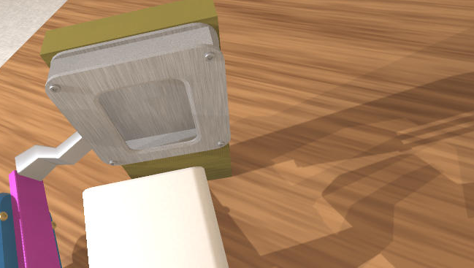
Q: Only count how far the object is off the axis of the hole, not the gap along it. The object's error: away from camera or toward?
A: Toward the camera.
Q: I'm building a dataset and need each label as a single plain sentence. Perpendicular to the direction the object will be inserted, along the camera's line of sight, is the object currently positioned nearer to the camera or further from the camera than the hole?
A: It is positioned nearer to the camera.
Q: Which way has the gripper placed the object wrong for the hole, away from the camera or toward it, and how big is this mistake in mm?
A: Toward the camera, 14.6 mm.
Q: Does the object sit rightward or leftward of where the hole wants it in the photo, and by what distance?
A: Leftward, 4.5 mm
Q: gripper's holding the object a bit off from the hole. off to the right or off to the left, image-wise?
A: to the left
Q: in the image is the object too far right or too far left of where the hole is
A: too far left
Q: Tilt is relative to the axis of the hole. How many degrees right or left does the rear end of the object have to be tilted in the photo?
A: 7° left.
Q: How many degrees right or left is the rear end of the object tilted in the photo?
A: 7° right.
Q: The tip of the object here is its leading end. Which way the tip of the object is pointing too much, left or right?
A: It points too much to the left.
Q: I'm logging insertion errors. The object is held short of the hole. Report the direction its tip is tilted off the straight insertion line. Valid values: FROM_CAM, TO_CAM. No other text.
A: TO_CAM
